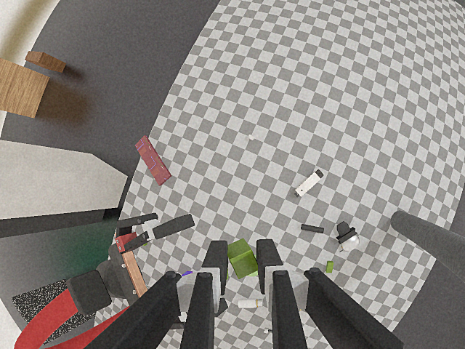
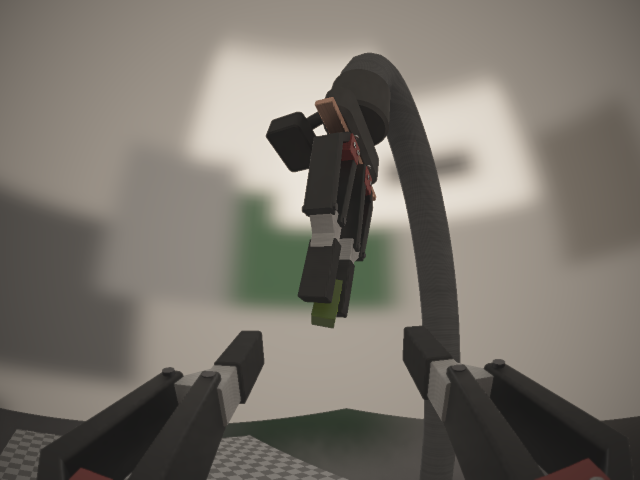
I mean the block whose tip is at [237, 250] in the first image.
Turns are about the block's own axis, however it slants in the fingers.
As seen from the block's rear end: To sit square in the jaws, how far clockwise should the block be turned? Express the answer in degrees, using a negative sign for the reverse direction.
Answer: 22

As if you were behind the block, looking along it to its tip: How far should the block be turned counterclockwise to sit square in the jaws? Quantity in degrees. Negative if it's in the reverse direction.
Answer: -22

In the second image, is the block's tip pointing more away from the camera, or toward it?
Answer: toward
